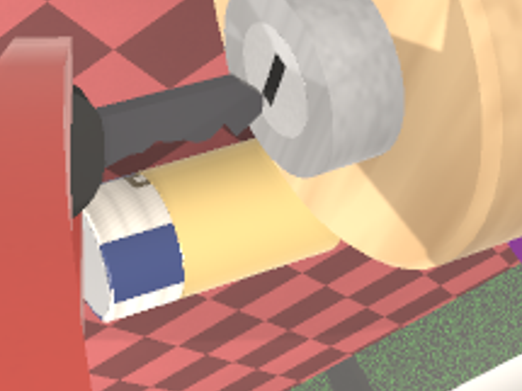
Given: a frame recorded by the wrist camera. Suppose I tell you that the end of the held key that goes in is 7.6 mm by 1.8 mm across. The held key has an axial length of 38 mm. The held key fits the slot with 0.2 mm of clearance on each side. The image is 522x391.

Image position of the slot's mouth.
[274, 80]
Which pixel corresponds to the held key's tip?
[258, 99]
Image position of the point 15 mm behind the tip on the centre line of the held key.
[134, 132]
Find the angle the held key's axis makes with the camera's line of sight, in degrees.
64
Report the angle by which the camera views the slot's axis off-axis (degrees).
65
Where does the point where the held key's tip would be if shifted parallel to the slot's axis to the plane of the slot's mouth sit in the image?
[284, 92]
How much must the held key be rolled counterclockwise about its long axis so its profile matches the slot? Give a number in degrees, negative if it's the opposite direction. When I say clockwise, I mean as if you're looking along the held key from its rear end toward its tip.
-21
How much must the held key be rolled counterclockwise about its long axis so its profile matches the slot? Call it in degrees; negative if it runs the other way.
-21
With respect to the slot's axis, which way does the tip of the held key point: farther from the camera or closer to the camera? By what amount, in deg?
2 degrees farther
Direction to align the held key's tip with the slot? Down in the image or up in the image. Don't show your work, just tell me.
Up
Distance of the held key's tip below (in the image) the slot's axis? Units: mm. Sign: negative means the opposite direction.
2
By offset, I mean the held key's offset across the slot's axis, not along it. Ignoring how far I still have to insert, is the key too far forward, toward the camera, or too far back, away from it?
It's too far forward.
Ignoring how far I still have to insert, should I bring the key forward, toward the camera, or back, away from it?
I should bring it back.
